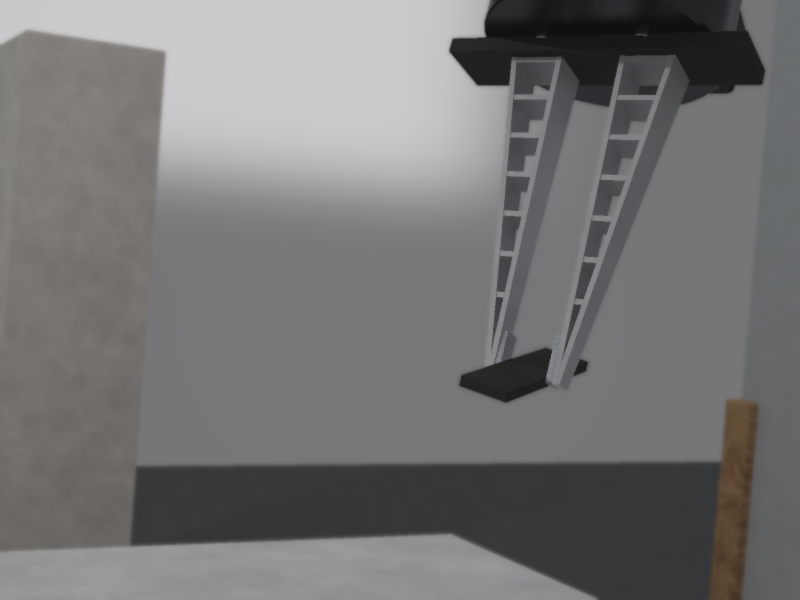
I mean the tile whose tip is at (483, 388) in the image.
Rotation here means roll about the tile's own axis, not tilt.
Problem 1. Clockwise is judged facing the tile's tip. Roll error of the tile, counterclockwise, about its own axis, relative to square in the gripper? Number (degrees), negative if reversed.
-12

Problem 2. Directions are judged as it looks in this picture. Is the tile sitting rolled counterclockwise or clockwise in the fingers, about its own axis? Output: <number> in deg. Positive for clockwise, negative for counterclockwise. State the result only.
12
